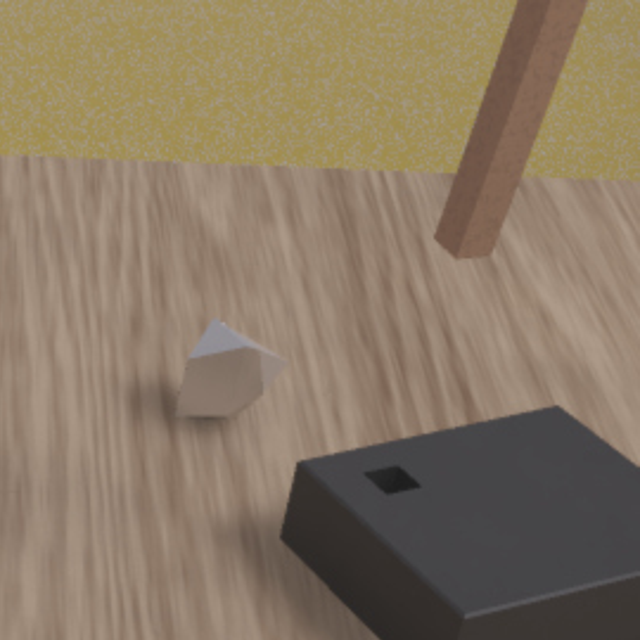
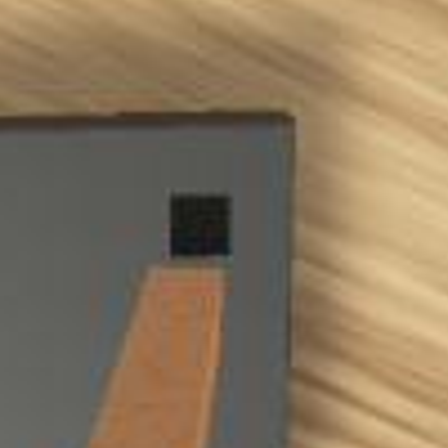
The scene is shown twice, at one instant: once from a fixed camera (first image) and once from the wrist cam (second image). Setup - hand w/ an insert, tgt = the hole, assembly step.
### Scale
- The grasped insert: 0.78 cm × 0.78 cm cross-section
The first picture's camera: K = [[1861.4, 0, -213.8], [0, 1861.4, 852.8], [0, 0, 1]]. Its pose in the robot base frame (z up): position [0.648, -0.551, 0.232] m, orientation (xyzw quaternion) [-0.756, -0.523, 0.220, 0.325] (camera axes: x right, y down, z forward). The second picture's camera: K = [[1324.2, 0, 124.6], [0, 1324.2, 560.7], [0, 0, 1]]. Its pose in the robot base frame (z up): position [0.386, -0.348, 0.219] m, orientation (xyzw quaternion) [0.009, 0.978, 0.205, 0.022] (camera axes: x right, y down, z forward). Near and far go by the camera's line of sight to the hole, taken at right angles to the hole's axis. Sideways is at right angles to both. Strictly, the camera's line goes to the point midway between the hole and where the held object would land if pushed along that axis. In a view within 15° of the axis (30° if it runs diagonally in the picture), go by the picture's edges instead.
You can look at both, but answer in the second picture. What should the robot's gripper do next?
Swing the insert's back end 4 degrees right and 3 degrees up in the image, pivoting on its tip. Shift the insert 2.2 mm right. Then slide it straight in.
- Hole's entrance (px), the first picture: (392, 479)
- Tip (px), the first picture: (461, 248)
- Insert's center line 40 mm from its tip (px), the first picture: (540, 33)
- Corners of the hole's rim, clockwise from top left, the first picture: (362, 473), (398, 465), (422, 486), (386, 495)
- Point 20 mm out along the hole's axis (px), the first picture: (415, 393)
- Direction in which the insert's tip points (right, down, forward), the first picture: [-0.08, 0.69, 0.72]
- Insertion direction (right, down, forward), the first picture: [-0.01, 0.72, 0.69]
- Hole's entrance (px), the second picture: (200, 226)
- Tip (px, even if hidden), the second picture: (185, 301)
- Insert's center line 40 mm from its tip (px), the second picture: (155, 432)
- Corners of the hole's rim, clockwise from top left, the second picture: (169, 195), (230, 194), (230, 256), (170, 257)
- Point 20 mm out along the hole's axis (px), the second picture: (201, 251)
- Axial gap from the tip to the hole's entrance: 51.6 mm
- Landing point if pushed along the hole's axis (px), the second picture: (185, 223)
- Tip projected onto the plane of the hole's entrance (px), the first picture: (396, 485)
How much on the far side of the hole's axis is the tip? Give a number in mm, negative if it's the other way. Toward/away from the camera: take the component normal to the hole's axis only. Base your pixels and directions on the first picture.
-1.9
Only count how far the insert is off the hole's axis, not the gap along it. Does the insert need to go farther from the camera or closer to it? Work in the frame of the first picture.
Farther from the camera, by 1.9 mm.
